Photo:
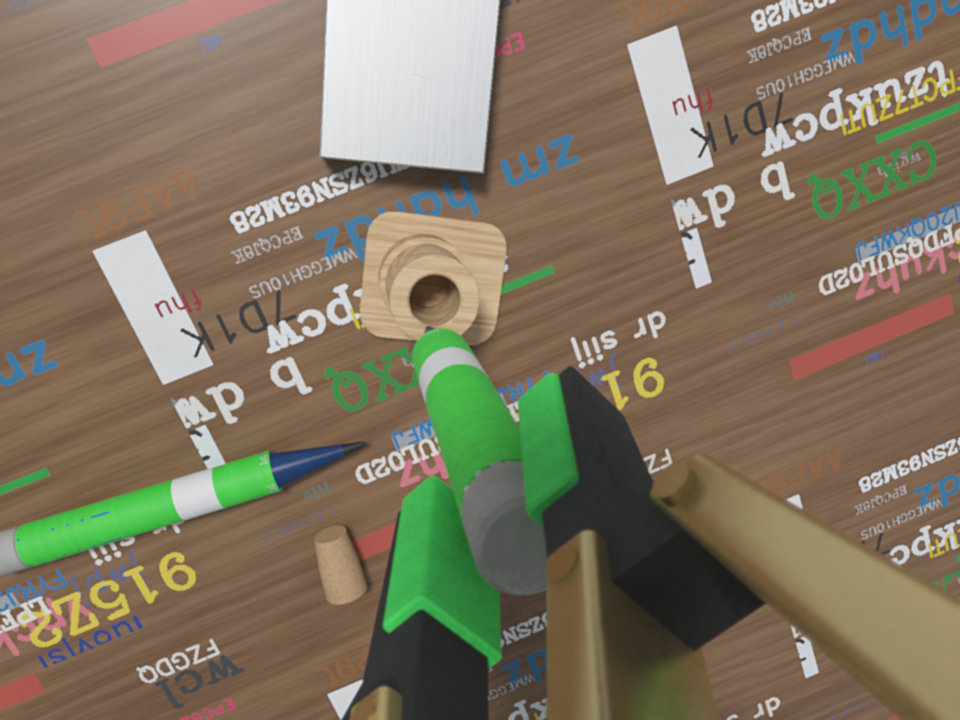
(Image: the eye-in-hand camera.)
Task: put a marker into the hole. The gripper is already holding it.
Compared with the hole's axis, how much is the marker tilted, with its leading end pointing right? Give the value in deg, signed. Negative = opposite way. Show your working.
Leading end at (428, 328)
50 mm back along its center line: (447, 371)
If it were straight, that would be at (447, 371)
The difference has a component of 0.7 px right
At about 3.88 px/mm, that's 0.7 / 3.88 = 0.2 mm
Its tail end leans asin(0.2 / 50) = 0° that way
Answer: 0
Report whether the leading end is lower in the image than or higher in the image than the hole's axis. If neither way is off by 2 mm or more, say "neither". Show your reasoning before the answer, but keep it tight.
Leading end at (428, 328), hole at (435, 300)
Gap along the axis ≈ 1.0 mm
Pushed straight in, it lands at (427, 327)
Its miss has a component of 26.6 px down in the image
Scale that way ≈ 3.09 px/mm
Offset = 26.6 / 3.09 = 8.6 mm
Answer: lower
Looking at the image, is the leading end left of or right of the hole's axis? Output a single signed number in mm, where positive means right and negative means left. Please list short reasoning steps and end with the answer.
Leading end at (428, 328), hole at (435, 300)
Gap along the axis ≈ 1.0 mm
Pushed straight in, it lands at (427, 327)
Its miss has a component of 7.9 px left
Scale that way ≈ 3.14 px/mm
Offset = 7.9 / 3.14 = 2.5 mm
Answer: -2.5
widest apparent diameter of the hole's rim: 52 px
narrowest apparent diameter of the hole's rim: 51 px
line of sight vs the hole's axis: 12°
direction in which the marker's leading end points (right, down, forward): [-0.16, -0.26, 0.95]
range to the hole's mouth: 24.7 cm
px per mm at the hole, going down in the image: 3.1
